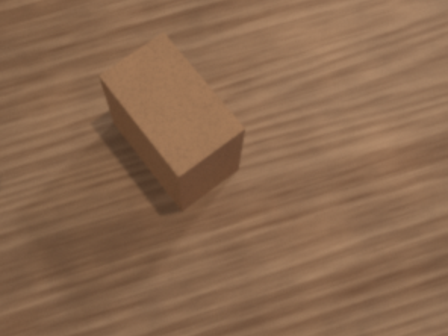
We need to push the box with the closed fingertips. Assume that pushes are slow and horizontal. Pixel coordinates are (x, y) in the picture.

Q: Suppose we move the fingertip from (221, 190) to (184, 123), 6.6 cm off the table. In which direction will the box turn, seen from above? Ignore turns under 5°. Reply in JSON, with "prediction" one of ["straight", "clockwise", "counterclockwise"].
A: {"prediction": "straight"}
